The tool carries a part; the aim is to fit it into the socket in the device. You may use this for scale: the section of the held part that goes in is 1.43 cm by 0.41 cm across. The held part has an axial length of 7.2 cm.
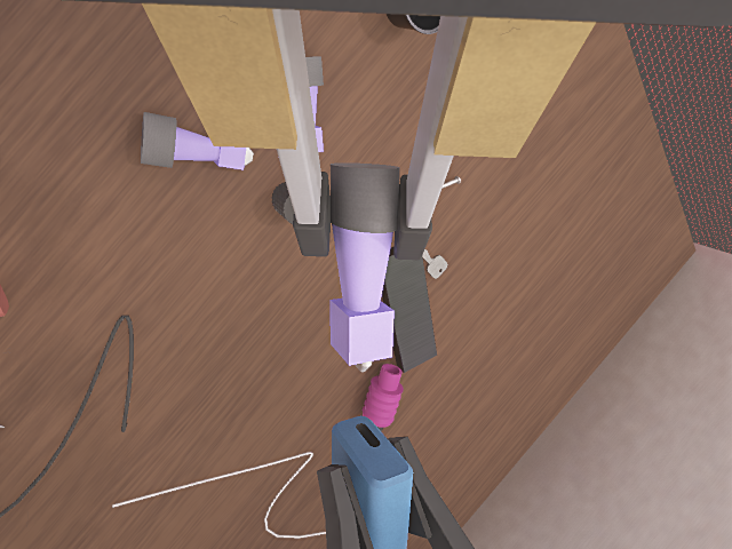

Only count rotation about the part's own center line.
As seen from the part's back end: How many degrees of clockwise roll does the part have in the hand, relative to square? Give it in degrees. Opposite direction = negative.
-24.5
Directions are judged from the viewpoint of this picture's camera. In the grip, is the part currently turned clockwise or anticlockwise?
Anticlockwise
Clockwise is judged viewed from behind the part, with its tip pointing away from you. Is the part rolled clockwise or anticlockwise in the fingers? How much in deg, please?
Anticlockwise, 24.5 degrees
